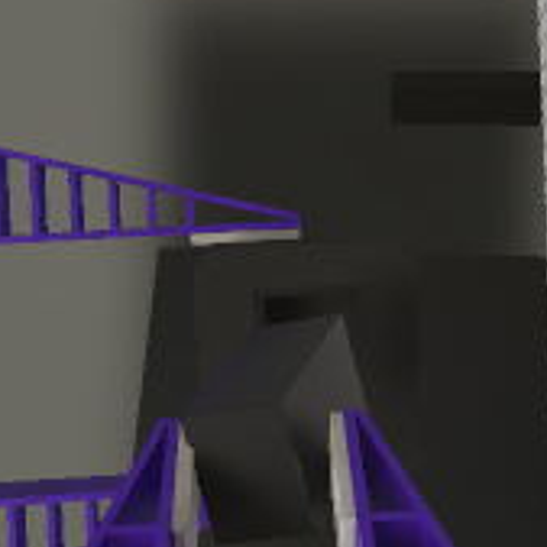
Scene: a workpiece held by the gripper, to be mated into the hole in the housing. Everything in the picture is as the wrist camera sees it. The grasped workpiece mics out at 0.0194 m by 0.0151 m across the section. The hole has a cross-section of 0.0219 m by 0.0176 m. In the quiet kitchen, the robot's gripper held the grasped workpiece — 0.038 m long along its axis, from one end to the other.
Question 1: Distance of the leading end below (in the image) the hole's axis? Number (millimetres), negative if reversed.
0.0
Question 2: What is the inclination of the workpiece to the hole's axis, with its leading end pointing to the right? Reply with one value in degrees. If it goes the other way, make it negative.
16
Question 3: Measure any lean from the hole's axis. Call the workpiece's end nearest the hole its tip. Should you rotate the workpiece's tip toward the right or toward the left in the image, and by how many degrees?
Toward the left, 16°
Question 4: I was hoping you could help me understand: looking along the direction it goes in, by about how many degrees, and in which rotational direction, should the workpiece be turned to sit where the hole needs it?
10° clockwise
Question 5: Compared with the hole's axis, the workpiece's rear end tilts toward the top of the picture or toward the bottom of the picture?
down
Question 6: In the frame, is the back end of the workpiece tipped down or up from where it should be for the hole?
down
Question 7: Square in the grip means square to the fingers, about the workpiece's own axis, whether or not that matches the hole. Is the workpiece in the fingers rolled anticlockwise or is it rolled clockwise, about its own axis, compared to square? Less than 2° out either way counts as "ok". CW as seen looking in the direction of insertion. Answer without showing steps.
anticlockwise
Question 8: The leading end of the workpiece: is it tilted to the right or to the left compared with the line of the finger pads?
right
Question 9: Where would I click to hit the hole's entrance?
(311, 353)
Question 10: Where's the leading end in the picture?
(313, 375)
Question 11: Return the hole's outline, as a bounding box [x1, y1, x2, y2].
[261, 293, 360, 414]
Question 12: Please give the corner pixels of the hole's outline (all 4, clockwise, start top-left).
(261, 298), (354, 293), (360, 409), (267, 414)
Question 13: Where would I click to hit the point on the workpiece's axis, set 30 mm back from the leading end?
(262, 452)
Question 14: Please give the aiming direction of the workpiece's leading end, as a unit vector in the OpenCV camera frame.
[0.27, -0.22, 0.94]
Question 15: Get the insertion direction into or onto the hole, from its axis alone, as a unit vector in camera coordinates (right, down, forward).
[0.00, 0.00, 1.00]
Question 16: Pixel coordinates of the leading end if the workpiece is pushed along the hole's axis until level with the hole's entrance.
(308, 353)
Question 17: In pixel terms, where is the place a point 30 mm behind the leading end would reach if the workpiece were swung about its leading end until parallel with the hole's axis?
(320, 408)
